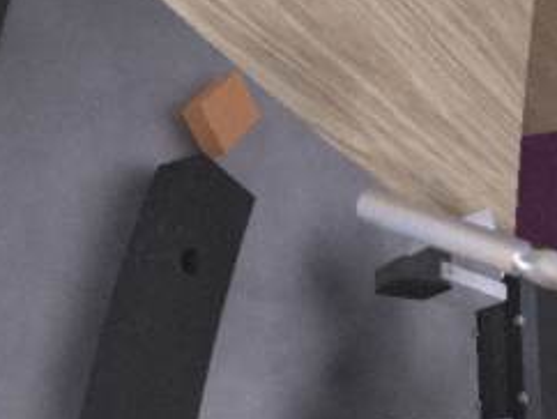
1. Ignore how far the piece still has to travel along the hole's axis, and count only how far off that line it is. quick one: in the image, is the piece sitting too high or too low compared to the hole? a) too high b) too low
a

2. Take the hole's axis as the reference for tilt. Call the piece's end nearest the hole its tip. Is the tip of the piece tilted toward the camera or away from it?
away

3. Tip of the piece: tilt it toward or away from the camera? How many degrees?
Toward, 5°

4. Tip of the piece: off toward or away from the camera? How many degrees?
Away, 5°

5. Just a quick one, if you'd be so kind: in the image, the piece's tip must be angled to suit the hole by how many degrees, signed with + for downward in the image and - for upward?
+21°

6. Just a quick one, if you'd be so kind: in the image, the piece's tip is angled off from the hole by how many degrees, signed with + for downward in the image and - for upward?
-21°

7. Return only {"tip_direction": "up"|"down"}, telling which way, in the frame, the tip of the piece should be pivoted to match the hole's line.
{"tip_direction": "down"}

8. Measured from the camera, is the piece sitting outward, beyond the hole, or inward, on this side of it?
Inward

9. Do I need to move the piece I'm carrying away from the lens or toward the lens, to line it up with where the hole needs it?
I need to move it away from the lens.
